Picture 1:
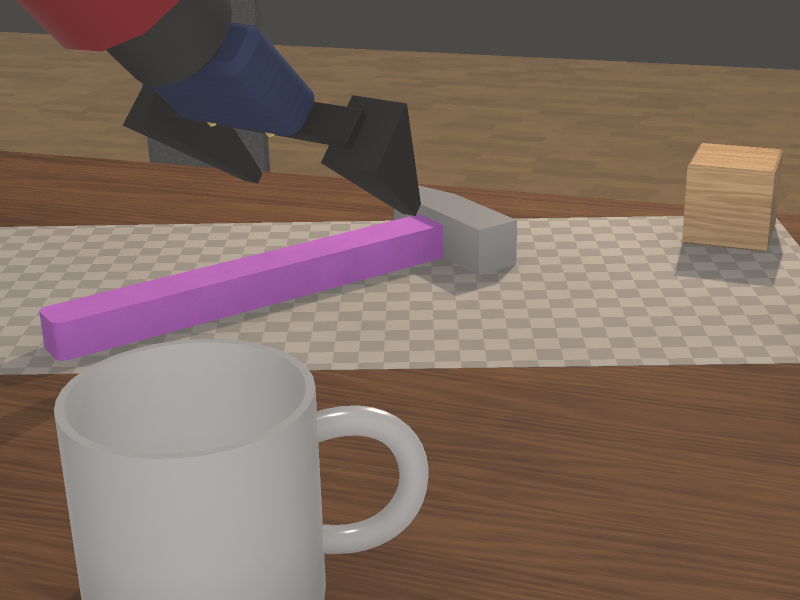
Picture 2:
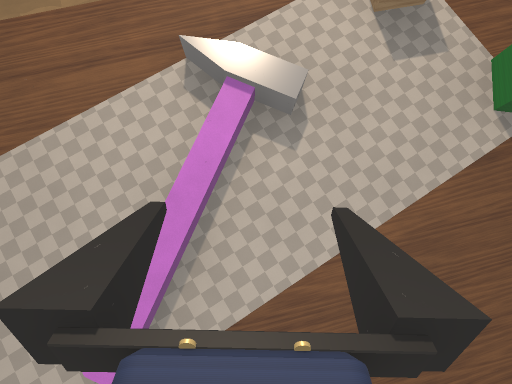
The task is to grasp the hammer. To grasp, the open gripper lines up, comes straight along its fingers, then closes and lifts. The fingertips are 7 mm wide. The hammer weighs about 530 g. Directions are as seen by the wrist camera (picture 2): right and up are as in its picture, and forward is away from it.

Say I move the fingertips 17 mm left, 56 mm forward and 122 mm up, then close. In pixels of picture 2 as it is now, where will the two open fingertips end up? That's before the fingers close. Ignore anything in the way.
[168, 38] and [289, 44]

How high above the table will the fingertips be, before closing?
35 mm

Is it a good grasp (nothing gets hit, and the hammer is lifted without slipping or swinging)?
No.

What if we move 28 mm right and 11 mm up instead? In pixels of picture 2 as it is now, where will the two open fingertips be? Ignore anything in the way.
[218, 185] and [383, 191]

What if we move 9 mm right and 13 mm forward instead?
[188, 204] and [341, 209]

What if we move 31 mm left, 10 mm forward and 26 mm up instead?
[117, 159] and [273, 164]

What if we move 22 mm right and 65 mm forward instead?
[221, 201] and [337, 205]
